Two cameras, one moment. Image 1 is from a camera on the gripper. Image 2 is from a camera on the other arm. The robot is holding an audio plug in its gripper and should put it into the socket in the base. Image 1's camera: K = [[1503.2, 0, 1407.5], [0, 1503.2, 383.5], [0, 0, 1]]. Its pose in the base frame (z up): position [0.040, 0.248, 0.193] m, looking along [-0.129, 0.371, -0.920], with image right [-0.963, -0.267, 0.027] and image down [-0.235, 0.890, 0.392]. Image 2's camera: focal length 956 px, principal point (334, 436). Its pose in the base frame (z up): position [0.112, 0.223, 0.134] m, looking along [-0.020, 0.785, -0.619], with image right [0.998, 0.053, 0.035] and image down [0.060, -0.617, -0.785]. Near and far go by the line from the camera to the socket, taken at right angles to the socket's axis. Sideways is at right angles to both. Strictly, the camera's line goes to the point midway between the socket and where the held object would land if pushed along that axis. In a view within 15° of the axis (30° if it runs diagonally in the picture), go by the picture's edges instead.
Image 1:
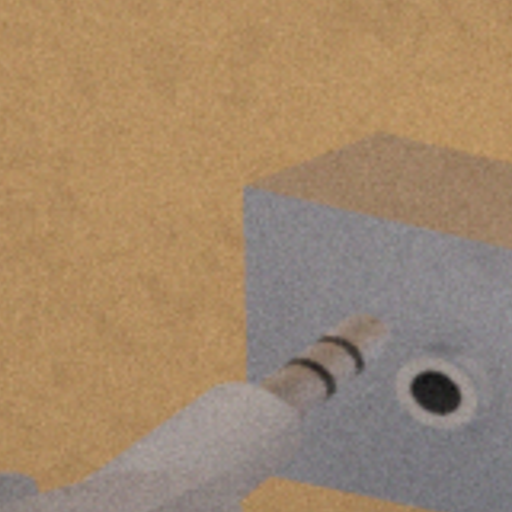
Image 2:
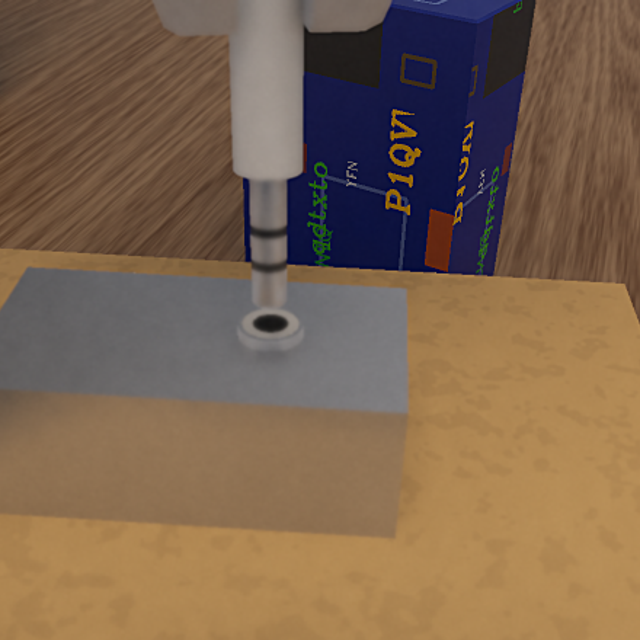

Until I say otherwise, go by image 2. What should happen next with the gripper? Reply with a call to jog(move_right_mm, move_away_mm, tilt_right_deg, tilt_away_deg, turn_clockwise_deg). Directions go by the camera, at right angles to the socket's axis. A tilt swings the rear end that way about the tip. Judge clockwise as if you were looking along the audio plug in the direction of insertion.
jog(0.1, 8.5, 0, -6, 0)
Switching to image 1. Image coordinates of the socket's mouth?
(436, 392)
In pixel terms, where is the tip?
(372, 330)
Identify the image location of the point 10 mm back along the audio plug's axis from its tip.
(289, 395)
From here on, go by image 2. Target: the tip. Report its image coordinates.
(269, 304)
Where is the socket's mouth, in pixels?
(270, 323)
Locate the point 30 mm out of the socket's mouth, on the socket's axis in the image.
(268, 53)
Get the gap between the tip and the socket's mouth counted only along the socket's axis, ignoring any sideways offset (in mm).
7.5
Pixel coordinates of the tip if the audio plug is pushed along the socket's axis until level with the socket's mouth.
(270, 365)
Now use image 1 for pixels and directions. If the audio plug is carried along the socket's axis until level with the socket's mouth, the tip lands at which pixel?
(428, 297)
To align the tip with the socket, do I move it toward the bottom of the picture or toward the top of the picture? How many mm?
6.5 mm down
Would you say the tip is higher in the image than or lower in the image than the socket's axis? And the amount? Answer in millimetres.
6.5 mm higher
